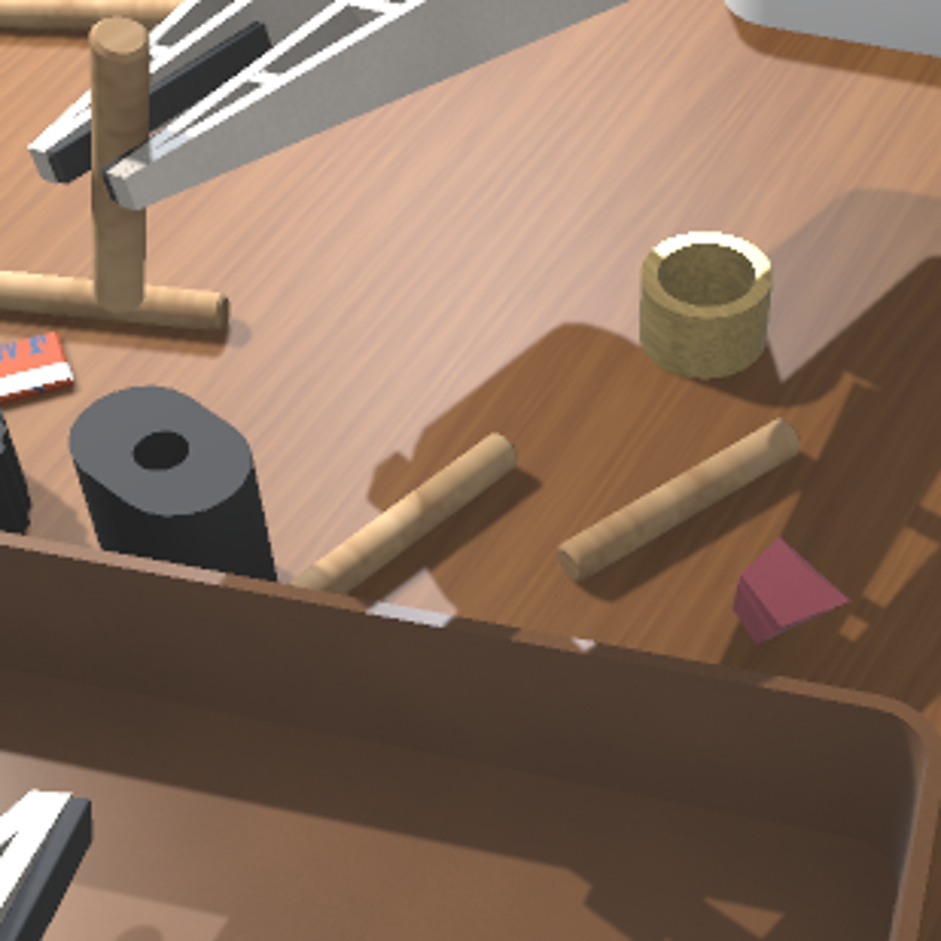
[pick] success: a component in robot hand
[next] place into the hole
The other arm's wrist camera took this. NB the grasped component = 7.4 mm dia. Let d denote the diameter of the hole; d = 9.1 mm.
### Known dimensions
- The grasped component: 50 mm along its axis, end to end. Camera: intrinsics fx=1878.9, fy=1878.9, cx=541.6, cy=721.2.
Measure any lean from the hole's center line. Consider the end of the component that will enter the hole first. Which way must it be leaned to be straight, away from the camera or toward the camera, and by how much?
Toward the camera, 14°
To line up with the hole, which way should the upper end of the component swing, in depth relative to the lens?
Away from the lens
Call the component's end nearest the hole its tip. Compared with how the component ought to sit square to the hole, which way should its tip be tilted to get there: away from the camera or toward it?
Toward it
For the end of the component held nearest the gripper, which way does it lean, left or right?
right
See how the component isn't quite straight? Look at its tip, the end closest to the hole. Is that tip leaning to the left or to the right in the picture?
Left
